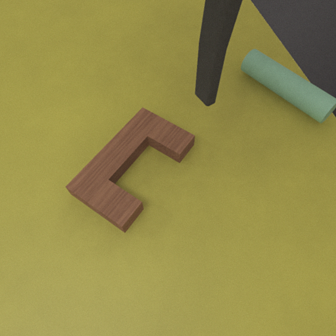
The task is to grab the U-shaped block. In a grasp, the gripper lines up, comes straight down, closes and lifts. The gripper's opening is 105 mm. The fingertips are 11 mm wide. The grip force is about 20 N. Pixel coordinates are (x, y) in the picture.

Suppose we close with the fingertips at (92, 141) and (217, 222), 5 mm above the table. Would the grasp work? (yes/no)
yes
